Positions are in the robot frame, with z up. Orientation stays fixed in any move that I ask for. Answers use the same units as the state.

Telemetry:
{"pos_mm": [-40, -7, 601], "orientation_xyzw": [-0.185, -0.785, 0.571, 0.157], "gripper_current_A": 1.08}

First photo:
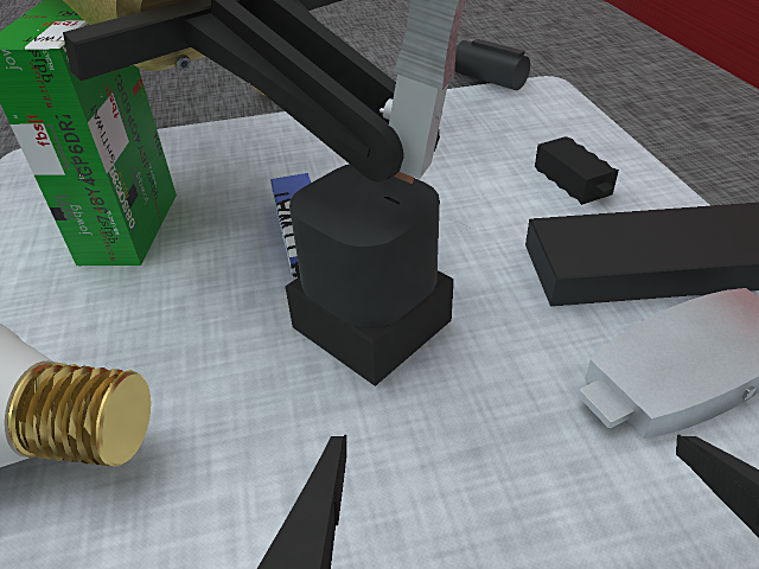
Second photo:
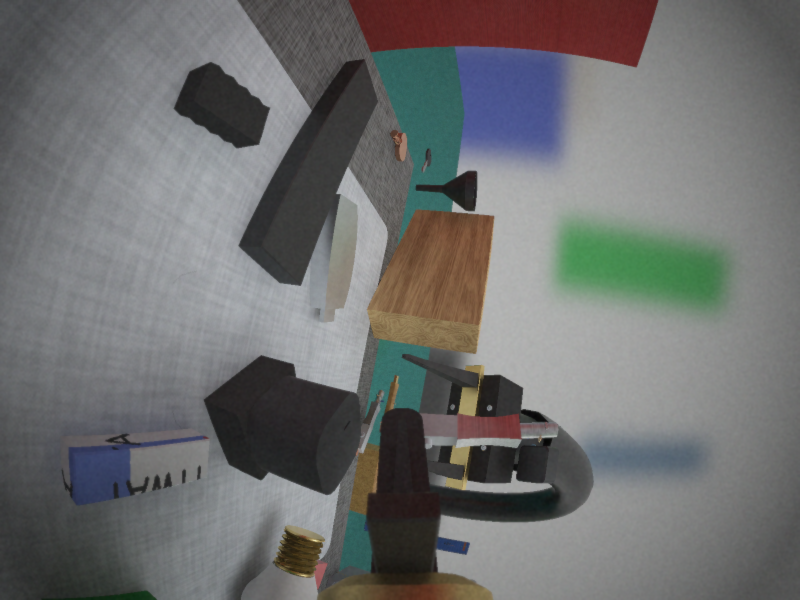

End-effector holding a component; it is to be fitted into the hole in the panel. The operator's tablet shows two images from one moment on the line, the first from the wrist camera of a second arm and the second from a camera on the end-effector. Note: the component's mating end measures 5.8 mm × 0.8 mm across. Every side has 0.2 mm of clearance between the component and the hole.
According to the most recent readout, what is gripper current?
1.08 A

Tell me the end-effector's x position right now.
-40 mm
